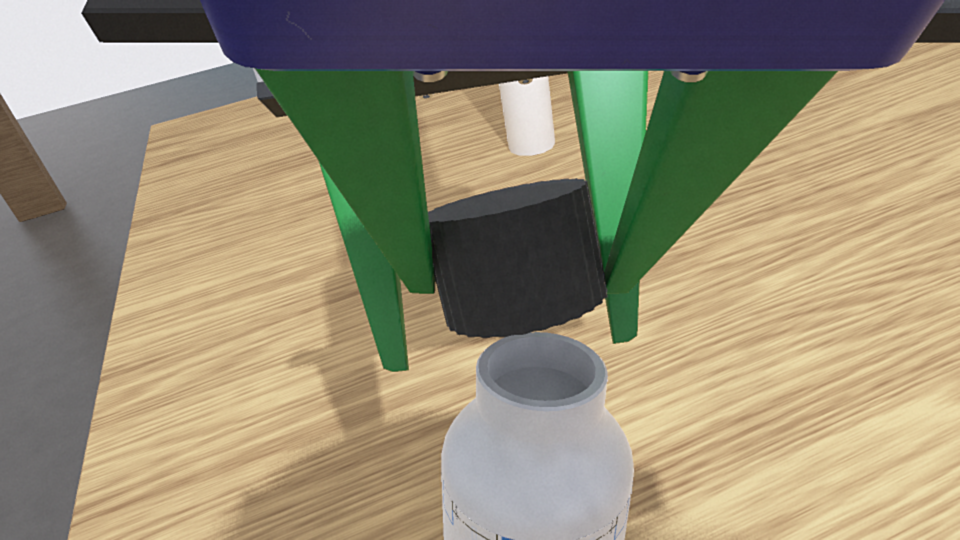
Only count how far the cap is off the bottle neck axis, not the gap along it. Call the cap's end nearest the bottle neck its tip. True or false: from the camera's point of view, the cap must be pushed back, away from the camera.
False

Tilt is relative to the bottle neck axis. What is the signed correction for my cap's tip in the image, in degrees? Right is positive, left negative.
-14°

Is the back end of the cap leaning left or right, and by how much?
Left, 14°

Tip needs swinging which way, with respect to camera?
Away from the camera.

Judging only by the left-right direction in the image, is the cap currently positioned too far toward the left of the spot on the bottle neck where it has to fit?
Yes
